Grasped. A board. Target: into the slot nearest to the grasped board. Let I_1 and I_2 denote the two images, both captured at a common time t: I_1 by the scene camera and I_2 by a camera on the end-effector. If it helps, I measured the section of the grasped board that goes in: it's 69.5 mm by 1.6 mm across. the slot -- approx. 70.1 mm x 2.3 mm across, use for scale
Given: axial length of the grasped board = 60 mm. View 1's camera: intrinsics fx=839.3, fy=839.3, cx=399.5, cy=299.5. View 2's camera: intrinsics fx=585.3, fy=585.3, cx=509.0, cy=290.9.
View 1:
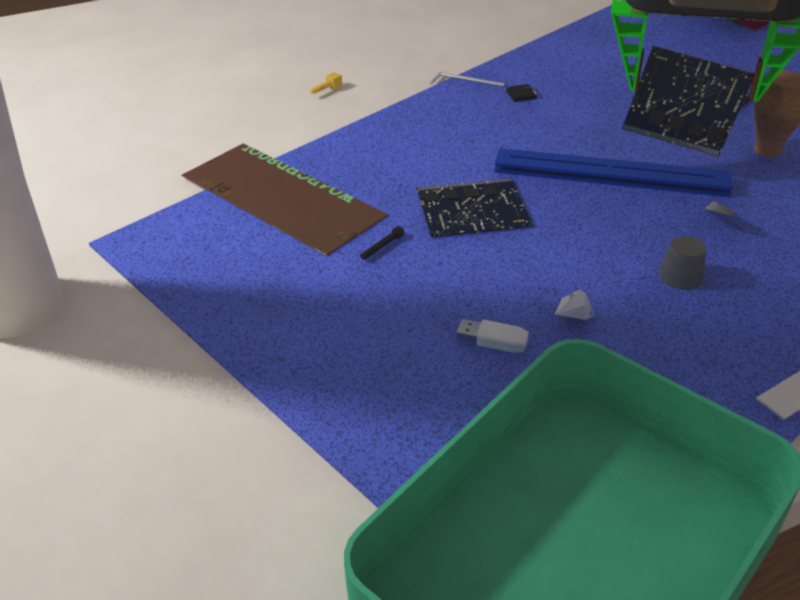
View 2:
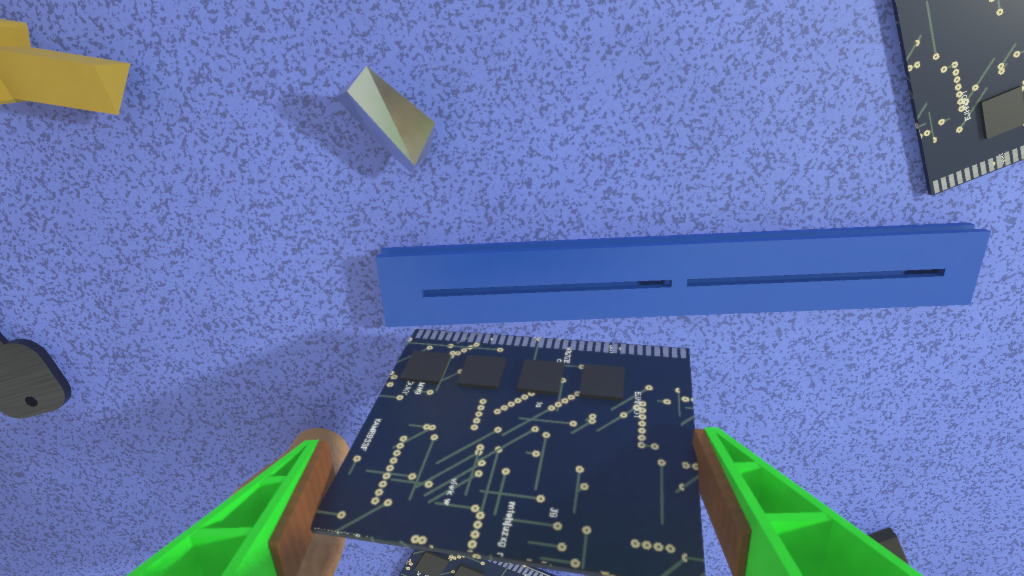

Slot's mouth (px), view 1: (663, 171)
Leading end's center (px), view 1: (669, 142)
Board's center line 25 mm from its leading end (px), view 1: (683, 108)
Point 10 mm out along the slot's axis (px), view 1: (665, 159)
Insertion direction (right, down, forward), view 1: [0.02, 0.76, 0.65]
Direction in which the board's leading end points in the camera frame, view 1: [-0.21, 0.83, 0.52]
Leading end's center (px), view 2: (545, 339)
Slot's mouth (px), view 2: (546, 288)
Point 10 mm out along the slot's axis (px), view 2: (547, 303)
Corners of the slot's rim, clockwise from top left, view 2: (424, 289), (669, 279), (668, 287), (425, 297)
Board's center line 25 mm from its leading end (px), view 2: (528, 411)
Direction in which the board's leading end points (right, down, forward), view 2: [0.20, -0.56, 0.80]
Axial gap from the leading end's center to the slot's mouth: 21 mm
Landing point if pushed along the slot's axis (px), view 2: (542, 305)
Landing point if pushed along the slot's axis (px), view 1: (664, 167)
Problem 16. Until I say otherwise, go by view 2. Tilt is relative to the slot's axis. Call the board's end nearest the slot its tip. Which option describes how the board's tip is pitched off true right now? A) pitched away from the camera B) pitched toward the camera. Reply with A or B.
B
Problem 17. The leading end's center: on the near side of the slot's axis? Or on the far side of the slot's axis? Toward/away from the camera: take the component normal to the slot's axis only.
Far side
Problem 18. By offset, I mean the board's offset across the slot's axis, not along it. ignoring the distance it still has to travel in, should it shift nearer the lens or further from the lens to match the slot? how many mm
nearer the lens, 5 mm
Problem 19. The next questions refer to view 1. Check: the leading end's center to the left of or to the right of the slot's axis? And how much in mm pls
1 mm right
